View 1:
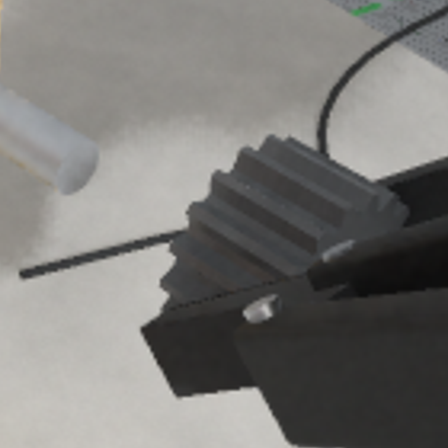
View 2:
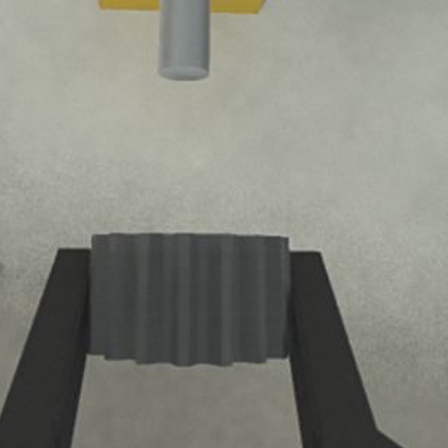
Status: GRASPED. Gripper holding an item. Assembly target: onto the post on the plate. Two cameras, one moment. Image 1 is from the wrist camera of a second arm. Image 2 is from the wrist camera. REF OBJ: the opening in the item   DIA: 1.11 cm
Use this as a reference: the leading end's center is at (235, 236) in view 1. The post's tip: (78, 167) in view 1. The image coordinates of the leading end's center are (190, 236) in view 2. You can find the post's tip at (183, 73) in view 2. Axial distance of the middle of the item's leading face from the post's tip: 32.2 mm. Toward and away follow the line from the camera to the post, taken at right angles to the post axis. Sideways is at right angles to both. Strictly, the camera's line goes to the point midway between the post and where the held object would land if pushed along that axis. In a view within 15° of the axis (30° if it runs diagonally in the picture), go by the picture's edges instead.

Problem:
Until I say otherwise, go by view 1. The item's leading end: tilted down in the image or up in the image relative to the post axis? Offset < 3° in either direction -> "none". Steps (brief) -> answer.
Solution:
Leading end at (235, 236)
10 mm back along its center line: (287, 268)
If it were straight, that would be at (287, 268)
The difference has a component of 0.3 px up in the image
At about 6.59 px/mm, that's 0.3 / 6.59 = 0.0 mm
Its back end leans asin(0.0 / 10) = 0° that way
=> none
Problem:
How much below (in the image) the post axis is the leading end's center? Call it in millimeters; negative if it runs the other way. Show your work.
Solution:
Leading end at (235, 236), post at (78, 167)
Gap along the axis ≈ 32.2 mm
Pushed straight on, it lands at (86, 143)
Its miss has a component of 25.5 px up in the image
Scale that way ≈ 5.87 px/mm
Offset = 25.5 / 5.87 = 4.3 mm
=> -4.3
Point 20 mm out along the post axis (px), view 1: (166, 225)
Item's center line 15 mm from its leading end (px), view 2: (189, 324)
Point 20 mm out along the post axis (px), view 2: (181, 172)
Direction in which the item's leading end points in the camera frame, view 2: [0.01, -0.97, 0.25]
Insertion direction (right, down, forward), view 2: [0.02, -0.97, 0.25]
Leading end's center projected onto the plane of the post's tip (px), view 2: (192, 67)
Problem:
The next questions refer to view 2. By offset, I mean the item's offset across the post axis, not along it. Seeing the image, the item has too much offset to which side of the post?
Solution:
The right
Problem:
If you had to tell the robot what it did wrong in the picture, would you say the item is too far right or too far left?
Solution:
I'd say it's too far right.
